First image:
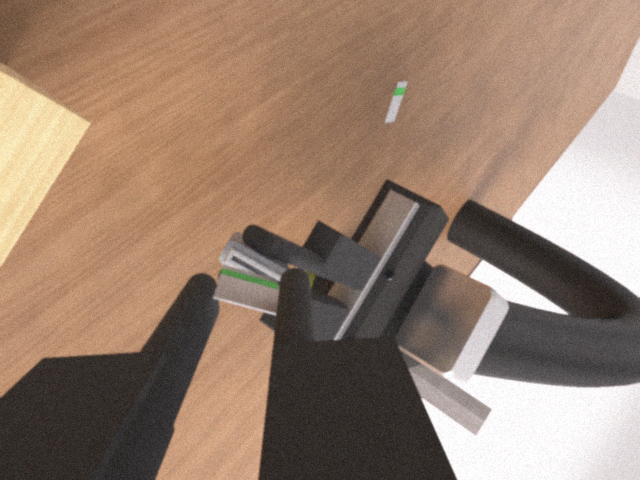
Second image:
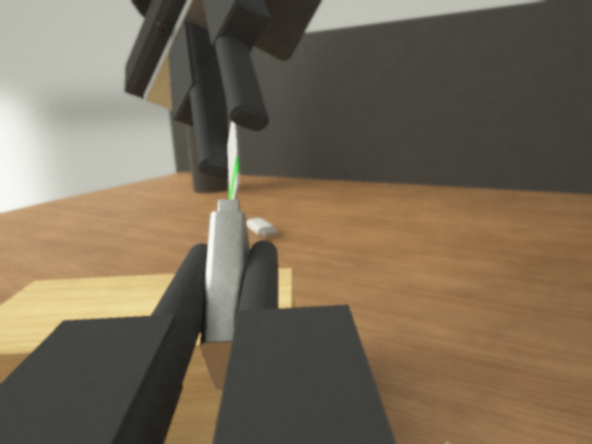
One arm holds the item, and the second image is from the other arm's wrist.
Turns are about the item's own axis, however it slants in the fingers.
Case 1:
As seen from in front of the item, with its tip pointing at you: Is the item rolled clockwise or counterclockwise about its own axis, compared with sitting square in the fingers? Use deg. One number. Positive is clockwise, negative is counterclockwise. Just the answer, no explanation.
-21

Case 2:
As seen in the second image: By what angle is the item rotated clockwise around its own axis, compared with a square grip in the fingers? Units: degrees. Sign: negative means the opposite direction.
-21
